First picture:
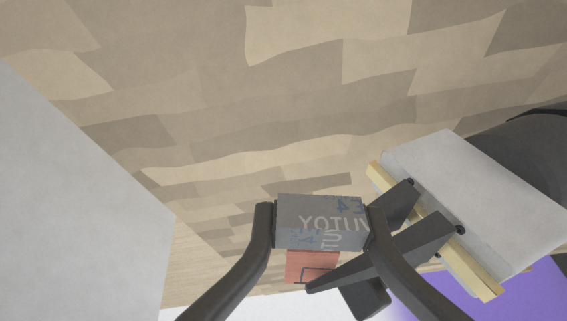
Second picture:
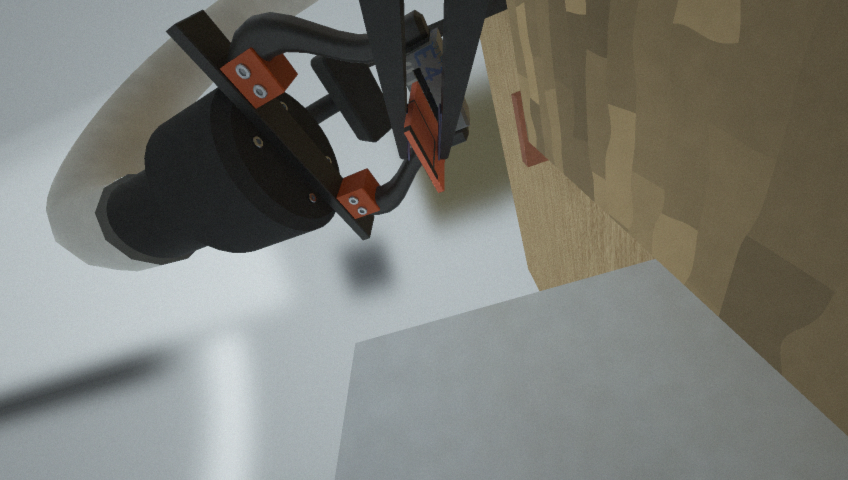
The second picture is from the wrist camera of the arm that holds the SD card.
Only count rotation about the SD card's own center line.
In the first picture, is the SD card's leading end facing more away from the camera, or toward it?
toward
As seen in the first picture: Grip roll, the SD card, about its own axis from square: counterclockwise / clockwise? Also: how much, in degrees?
clockwise, 26 degrees
